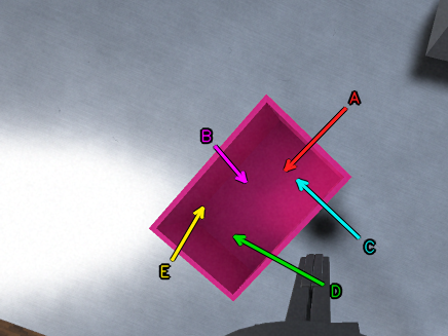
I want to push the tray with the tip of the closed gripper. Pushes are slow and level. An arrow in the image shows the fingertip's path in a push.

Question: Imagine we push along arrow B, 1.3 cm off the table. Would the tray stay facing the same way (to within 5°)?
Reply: Yes
